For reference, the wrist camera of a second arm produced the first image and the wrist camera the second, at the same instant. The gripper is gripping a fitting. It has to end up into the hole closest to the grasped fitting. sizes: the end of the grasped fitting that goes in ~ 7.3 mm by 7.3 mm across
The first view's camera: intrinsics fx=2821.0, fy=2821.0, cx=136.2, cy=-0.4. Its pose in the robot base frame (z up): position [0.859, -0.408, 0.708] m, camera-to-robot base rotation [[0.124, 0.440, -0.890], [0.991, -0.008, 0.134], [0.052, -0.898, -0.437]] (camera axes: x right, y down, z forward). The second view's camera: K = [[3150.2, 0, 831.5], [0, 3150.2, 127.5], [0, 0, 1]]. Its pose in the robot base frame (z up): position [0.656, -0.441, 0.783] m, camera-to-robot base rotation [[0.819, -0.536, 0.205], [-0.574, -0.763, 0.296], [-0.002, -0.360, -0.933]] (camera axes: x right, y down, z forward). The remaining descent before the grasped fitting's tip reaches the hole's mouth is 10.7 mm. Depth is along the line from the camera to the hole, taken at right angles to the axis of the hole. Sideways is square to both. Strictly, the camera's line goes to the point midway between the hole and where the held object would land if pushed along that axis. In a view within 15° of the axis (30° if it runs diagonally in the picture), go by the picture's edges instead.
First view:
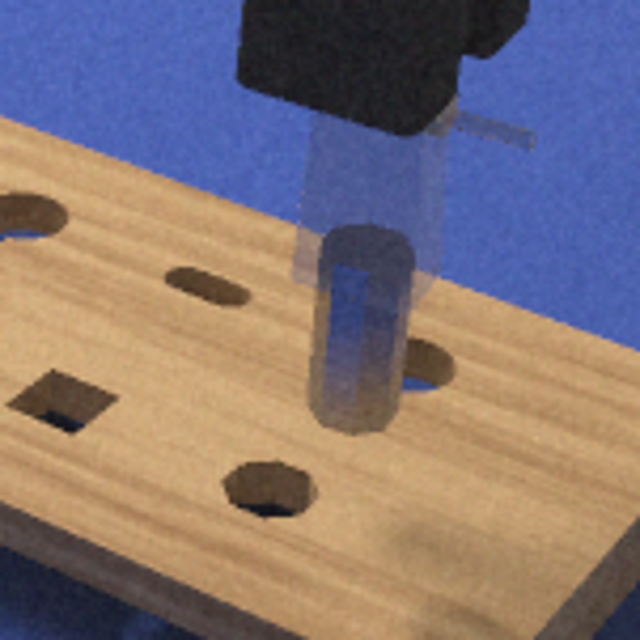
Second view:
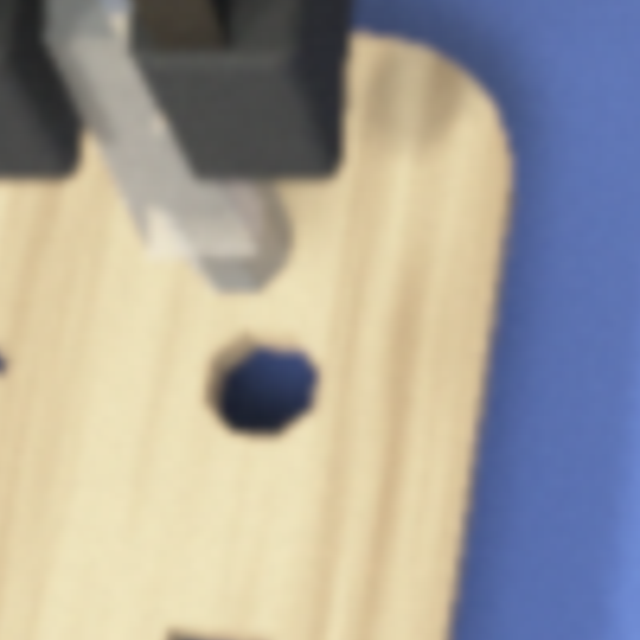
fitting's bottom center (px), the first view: (352, 410)
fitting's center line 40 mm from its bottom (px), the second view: (126, 24)
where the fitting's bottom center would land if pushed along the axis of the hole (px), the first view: (341, 513)
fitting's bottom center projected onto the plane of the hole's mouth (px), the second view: (267, 294)
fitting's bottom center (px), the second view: (241, 246)

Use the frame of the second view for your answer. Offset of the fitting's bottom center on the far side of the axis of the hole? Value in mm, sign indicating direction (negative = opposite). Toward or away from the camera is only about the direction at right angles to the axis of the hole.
+5.8

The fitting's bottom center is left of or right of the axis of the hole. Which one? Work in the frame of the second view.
right

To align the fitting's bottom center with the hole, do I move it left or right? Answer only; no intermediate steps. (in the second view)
left
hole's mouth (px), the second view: (262, 383)
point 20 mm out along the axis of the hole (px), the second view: (211, 297)
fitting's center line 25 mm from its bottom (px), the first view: (377, 154)
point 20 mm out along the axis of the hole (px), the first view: (287, 294)
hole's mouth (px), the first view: (270, 489)

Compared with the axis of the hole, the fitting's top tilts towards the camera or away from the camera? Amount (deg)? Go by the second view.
0°

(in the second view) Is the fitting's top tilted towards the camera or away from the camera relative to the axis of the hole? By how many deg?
0°
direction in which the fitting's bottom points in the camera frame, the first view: [-0.05, 0.90, 0.44]
